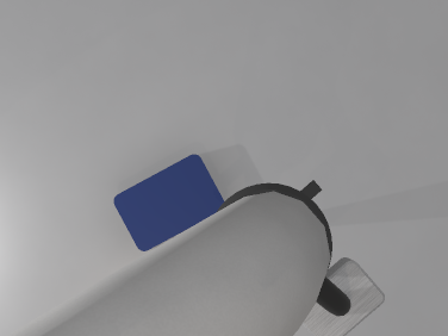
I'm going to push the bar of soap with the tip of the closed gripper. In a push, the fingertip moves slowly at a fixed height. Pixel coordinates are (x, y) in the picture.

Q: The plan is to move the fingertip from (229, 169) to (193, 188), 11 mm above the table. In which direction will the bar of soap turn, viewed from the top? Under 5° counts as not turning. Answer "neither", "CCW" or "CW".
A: neither
